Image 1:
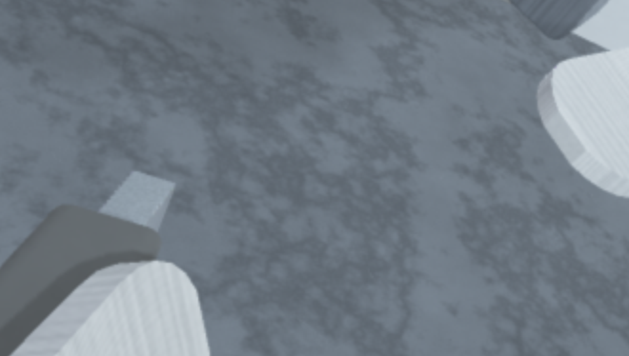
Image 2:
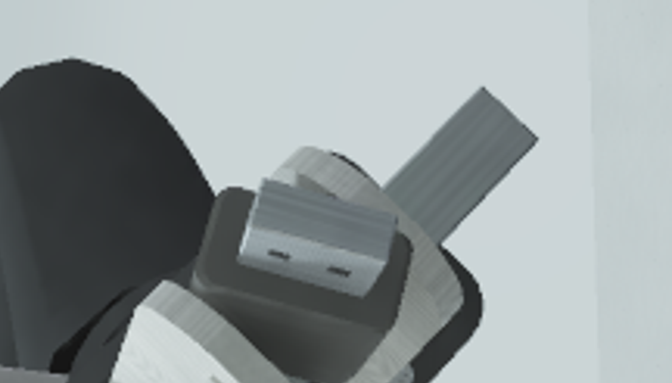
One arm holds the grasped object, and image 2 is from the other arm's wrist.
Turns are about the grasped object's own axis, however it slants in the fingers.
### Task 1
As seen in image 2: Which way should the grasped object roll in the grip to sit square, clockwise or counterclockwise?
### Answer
Clockwise

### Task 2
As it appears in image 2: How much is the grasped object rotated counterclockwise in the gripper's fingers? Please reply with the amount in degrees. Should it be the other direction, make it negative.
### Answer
29

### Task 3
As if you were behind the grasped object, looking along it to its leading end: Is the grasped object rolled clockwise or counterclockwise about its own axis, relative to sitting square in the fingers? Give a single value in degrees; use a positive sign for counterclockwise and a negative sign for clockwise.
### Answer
-29

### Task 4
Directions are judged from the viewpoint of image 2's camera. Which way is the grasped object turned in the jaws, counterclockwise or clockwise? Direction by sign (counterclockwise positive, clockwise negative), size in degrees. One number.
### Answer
29
